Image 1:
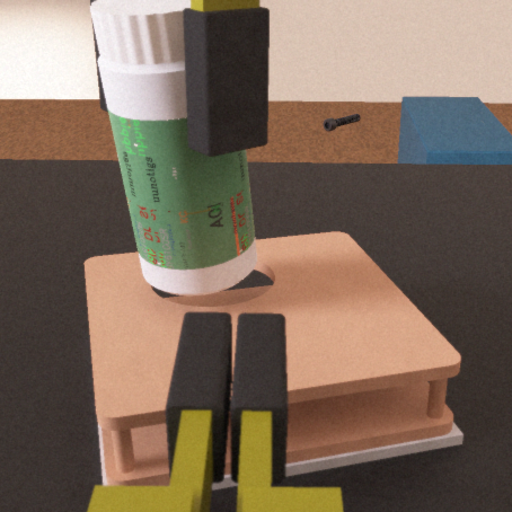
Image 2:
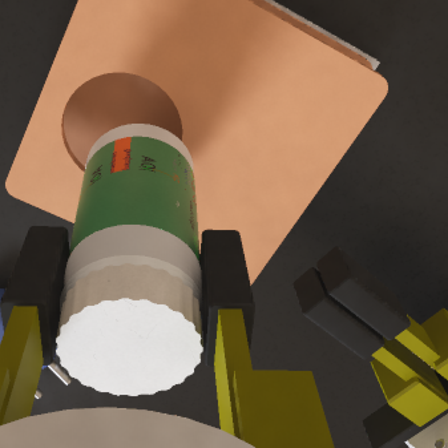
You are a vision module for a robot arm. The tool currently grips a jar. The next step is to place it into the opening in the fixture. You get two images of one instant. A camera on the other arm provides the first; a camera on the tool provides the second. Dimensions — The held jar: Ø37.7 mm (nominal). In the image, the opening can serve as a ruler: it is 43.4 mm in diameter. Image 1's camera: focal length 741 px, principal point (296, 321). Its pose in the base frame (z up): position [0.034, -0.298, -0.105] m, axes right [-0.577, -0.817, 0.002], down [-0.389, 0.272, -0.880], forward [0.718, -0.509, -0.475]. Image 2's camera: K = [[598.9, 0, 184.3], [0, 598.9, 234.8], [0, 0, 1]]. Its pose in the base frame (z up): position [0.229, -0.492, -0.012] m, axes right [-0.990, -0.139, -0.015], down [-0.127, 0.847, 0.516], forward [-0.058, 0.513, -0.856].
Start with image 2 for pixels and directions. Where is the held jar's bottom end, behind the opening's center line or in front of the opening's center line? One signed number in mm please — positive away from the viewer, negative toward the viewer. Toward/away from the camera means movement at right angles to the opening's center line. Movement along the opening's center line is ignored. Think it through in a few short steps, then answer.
Image 2: leading end at (140, 168), opening at (122, 132)
Image 1: leading end at (201, 267), opening at (213, 278)
Let g be the gap along the axis, d the offset away from image 2's camera, and s the offset to the right in image 2
s ≈ 9.2 mm
In image 2 it looks 10.2 mm out along the axis: 0.38 g + 0.92 d - 0.05 s = 10.2
In image 1 it looks 3.7 mm out along the axis: 0.91 g - 0.15 d - 0.39 s = 3.7
Solving: g = 9.3 mm, d = 7.8 mm
So: 7.8

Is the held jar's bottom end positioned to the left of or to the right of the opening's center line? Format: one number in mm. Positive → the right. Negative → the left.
9.2

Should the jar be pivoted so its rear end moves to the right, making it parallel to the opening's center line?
No

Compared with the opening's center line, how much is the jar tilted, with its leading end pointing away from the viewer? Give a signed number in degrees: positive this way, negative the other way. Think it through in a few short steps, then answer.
If it were straight, the jar would be seen about 25° from end-on
It's seen about 32° from end-on
Its rear end leans 32 - 25 = 7° away from the viewer, so its leading end points toward the viewer
So: -7
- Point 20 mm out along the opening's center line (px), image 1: (210, 224)
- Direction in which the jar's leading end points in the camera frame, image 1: [0.06, 0.82, 0.57]
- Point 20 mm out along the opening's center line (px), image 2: (115, 155)
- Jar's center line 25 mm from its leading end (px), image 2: (137, 210)
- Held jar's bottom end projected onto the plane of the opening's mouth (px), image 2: (142, 158)
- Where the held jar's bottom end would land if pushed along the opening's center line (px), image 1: (202, 293)

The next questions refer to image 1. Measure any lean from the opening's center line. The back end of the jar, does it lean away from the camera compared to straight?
No

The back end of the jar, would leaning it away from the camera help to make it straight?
Yes
